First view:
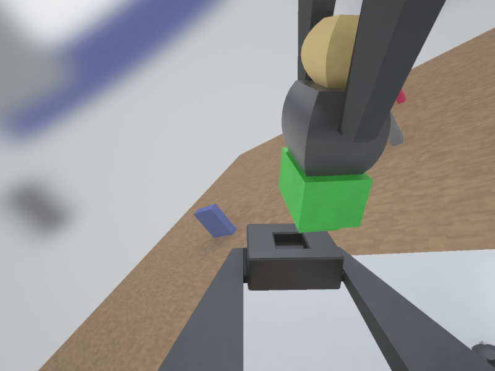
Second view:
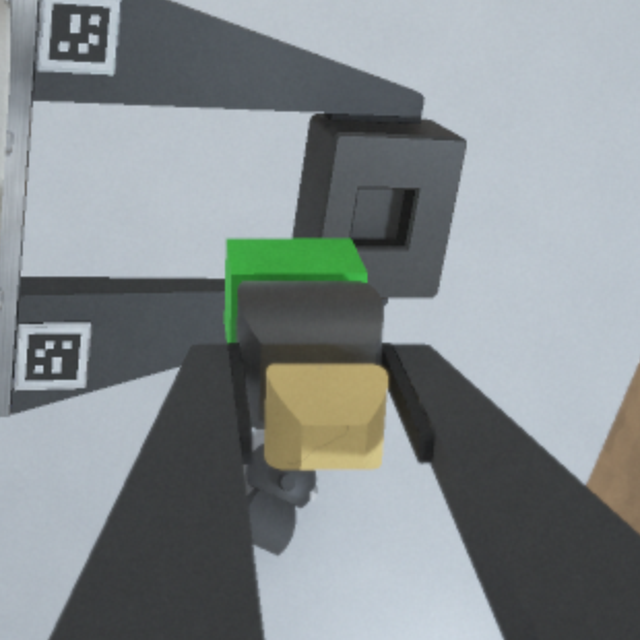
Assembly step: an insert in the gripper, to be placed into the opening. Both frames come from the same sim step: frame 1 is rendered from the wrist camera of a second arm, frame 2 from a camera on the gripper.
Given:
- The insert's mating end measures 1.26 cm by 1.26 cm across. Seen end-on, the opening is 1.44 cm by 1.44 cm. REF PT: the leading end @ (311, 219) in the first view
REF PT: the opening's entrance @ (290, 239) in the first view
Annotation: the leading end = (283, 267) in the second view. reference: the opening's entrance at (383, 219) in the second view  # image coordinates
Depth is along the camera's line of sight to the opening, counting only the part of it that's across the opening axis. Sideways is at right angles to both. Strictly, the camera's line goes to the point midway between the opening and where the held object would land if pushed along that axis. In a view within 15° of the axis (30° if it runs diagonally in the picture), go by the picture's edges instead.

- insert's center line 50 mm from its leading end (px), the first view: (343, 37)
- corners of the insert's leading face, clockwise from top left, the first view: (288, 209), (322, 207), (337, 230), (298, 232)
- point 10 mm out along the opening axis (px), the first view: (291, 220)
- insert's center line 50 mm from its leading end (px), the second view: (328, 428)
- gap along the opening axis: 26.9 mm
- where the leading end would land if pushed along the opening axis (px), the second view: (244, 215)
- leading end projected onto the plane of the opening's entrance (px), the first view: (306, 289)
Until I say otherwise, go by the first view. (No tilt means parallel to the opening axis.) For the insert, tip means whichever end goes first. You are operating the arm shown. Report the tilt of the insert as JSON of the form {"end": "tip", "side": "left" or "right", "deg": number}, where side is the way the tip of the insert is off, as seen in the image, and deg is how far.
{"end": "tip", "side": "left", "deg": 4}
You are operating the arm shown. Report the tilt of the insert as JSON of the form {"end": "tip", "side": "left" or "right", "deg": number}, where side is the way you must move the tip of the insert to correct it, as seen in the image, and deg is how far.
{"end": "tip", "side": "right", "deg": 4}
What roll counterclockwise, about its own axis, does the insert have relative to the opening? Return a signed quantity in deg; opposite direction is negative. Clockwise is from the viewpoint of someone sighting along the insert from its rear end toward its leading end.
+6
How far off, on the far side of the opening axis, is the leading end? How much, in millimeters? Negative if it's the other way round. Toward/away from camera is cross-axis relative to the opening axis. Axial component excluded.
-33.4
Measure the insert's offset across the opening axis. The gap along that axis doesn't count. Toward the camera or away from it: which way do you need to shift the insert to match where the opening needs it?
Away
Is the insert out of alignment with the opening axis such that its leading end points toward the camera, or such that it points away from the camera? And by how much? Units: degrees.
away, 11°
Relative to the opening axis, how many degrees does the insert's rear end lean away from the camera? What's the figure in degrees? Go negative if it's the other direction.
-11
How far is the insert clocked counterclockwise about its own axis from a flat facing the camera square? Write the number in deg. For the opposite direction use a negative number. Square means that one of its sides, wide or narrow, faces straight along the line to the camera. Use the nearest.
+25
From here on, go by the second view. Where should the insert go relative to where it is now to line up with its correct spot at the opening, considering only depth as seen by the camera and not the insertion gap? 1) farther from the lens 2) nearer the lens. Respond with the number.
1
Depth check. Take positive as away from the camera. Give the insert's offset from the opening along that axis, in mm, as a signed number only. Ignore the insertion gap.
-25.8
